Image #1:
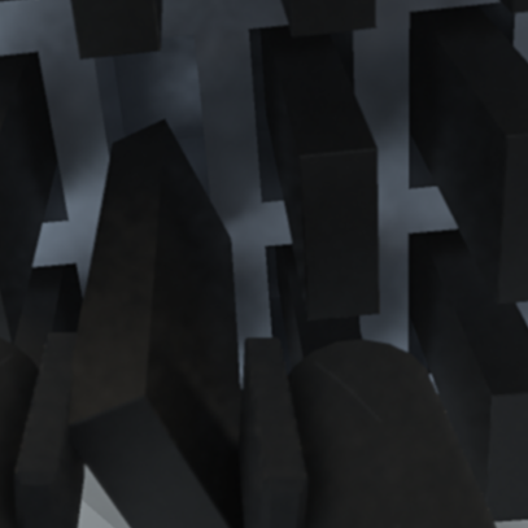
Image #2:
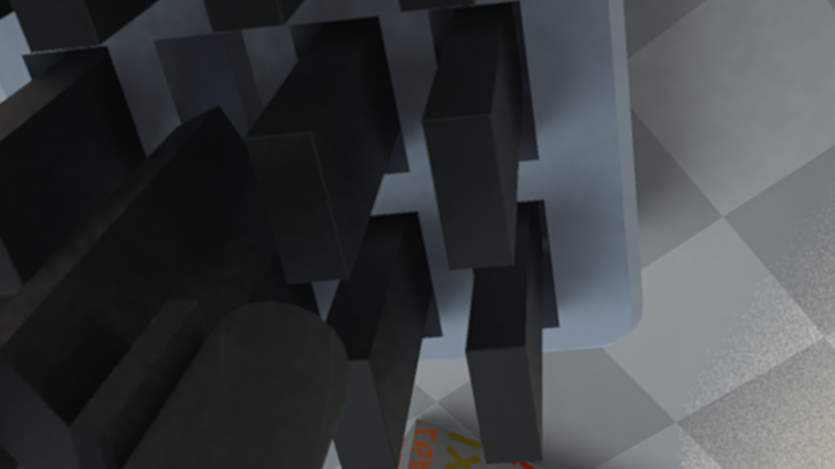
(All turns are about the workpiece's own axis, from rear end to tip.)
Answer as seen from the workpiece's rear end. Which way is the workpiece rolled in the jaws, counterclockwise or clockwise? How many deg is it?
Counterclockwise, 28°
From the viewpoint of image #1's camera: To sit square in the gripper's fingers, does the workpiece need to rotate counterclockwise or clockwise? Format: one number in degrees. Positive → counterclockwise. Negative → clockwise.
-28
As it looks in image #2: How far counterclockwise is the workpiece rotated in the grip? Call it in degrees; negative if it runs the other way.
28
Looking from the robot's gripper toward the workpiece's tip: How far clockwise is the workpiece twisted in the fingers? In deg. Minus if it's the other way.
-28
